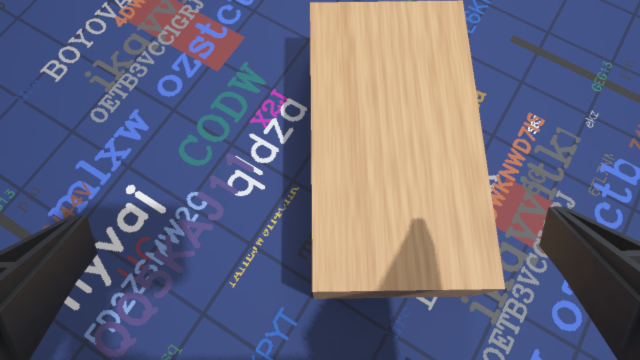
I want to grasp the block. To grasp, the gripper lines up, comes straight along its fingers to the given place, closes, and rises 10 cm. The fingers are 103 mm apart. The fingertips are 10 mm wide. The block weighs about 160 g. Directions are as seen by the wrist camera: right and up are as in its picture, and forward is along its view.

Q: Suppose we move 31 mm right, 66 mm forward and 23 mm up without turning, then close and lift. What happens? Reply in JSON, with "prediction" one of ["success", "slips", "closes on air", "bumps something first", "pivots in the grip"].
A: {"prediction": "success"}

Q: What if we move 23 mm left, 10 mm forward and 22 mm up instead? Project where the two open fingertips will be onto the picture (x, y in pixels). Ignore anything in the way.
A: (23, 140) and (431, 133)

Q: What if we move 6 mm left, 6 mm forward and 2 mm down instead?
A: (82, 241) and (506, 233)

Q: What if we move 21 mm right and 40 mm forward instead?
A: (224, 219) and (546, 213)
